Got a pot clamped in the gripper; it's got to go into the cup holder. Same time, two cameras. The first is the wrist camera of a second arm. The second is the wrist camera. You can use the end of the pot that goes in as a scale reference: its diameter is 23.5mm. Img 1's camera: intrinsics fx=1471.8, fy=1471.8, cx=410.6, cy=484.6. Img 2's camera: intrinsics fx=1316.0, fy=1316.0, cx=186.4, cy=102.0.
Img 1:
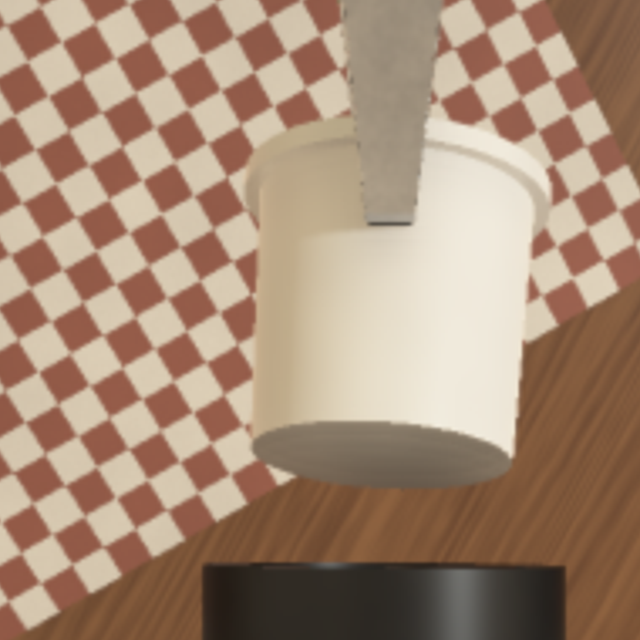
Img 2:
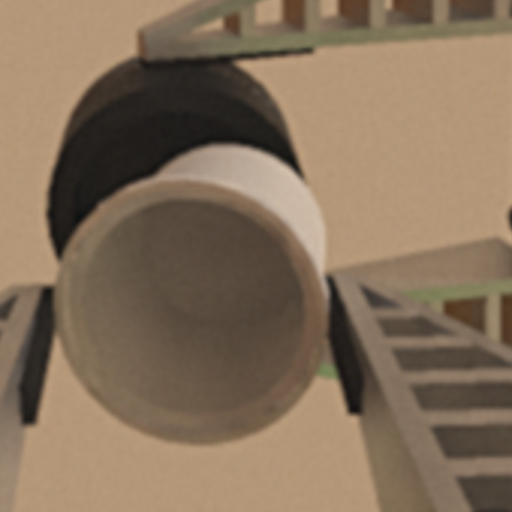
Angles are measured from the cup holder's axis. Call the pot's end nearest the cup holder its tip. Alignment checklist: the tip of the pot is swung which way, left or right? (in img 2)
right
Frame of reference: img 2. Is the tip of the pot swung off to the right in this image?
Yes.
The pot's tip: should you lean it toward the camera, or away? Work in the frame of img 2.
toward
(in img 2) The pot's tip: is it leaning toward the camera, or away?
away
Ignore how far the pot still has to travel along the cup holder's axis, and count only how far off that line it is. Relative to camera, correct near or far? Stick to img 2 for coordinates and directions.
Near
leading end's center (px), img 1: (381, 457)
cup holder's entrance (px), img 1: (384, 564)
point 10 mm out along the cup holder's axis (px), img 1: (385, 458)
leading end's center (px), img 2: (229, 239)
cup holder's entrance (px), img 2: (177, 212)
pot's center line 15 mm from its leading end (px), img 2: (207, 279)
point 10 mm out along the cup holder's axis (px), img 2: (177, 239)
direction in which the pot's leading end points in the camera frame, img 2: [0.19, -0.19, 0.96]
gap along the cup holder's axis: 1.0 cm
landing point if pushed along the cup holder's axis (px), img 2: (226, 213)
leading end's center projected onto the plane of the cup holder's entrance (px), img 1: (380, 566)
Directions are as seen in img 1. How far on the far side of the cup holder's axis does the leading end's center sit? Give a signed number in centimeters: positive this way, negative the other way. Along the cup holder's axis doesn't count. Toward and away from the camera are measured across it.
-0.6
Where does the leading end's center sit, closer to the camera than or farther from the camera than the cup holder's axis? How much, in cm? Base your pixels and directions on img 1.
0.6 cm closer
